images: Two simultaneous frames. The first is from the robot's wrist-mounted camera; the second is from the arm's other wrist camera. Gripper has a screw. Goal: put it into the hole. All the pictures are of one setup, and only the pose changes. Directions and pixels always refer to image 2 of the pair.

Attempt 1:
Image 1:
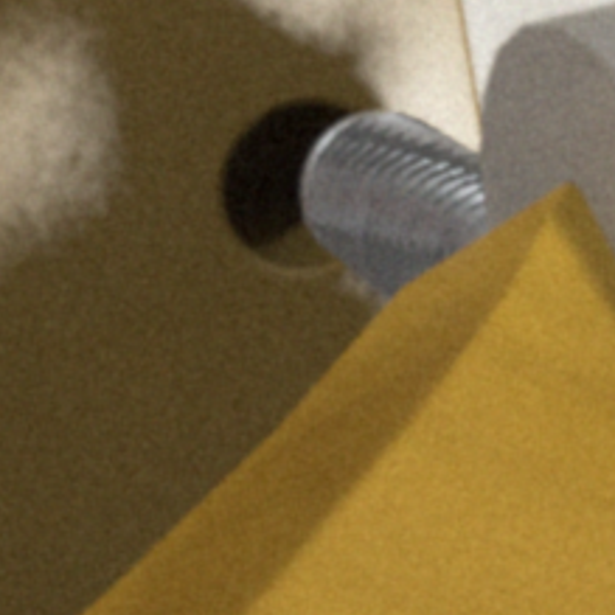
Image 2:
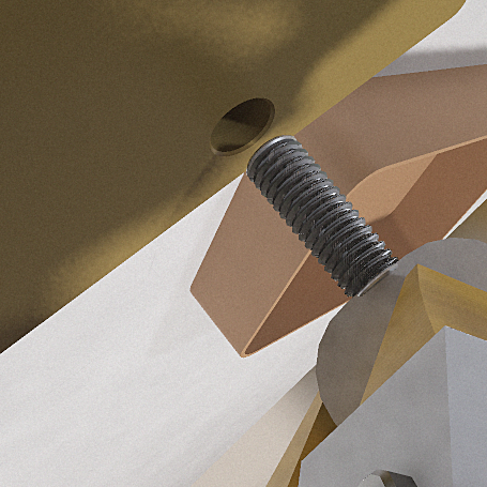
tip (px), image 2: (270, 156)
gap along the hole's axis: 4 mm

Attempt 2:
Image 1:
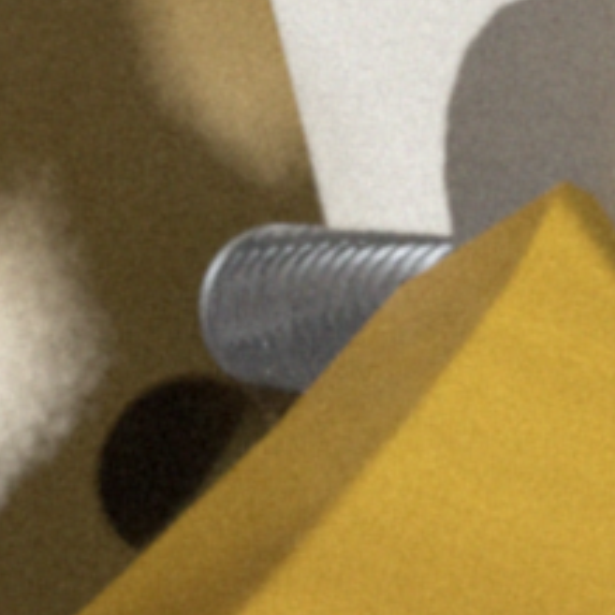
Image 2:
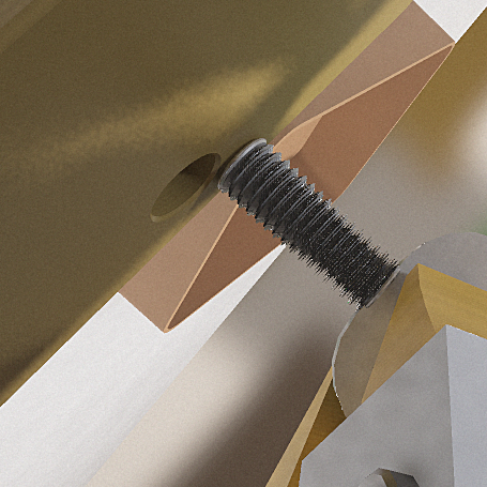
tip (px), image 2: (240, 162)
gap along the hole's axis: 0 mm

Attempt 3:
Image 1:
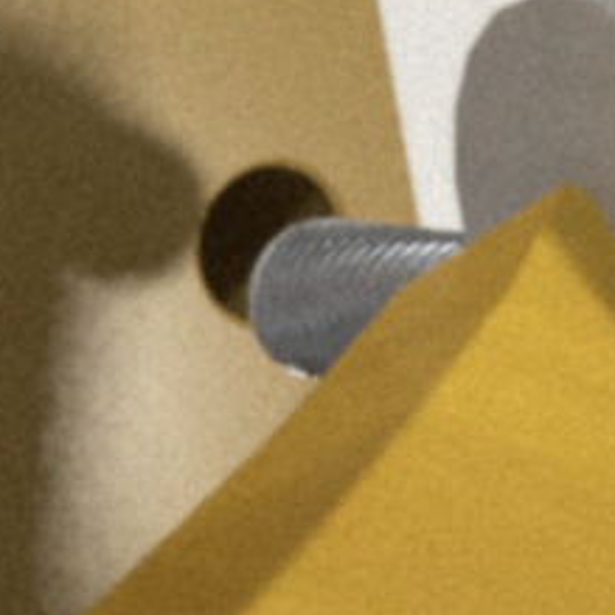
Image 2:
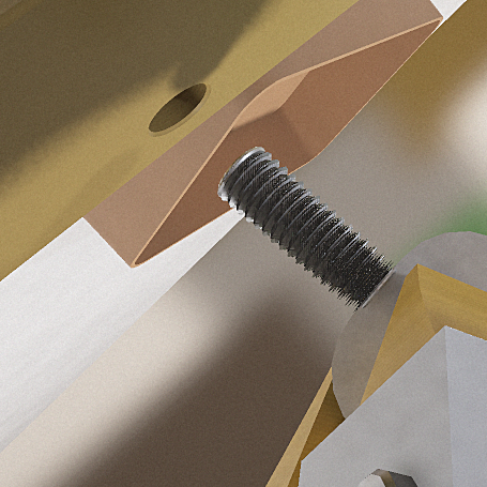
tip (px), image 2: (239, 171)
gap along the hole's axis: 11 mm

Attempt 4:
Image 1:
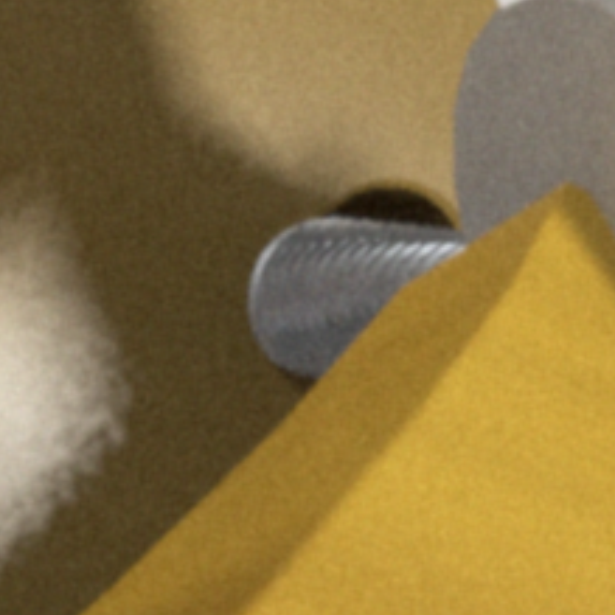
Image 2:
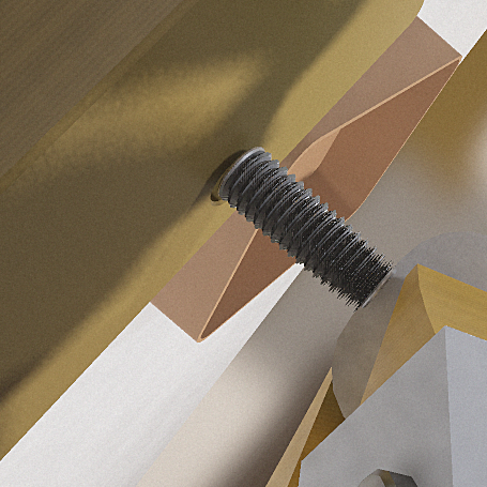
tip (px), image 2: (239, 171)
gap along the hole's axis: 1 mm

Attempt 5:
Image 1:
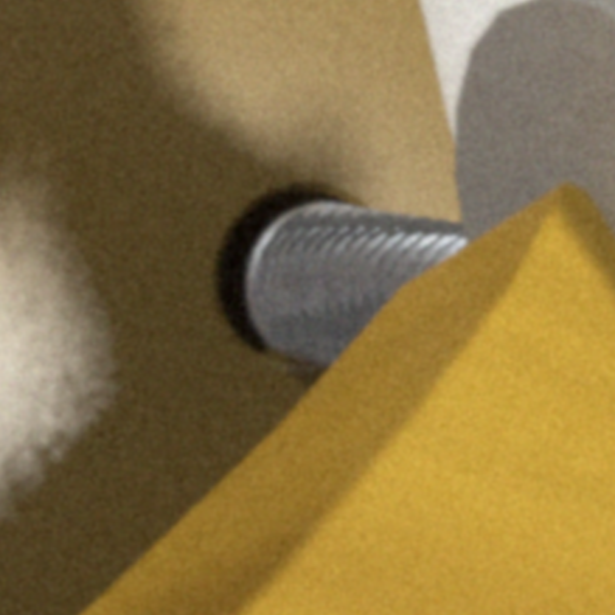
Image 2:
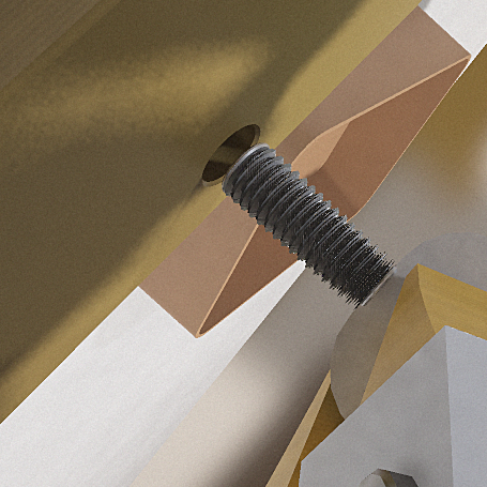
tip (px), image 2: (244, 166)
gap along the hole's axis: 2 mm
